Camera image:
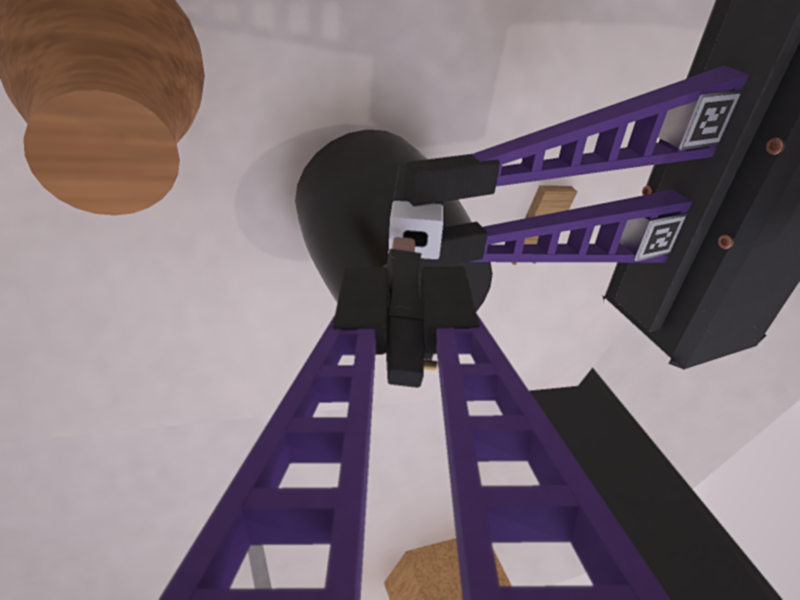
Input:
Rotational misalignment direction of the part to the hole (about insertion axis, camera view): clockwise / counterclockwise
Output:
clockwise

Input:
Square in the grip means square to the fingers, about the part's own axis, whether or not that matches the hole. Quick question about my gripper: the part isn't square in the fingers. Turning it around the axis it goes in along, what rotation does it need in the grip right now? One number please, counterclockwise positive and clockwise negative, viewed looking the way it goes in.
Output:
11°

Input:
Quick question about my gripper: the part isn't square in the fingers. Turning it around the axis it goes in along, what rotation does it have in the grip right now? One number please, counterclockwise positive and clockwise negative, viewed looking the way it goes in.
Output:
-11°

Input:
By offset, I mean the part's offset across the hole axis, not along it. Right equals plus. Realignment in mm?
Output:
3.0 mm

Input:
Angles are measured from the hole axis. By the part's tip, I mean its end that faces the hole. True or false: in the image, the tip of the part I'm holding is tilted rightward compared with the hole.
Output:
False
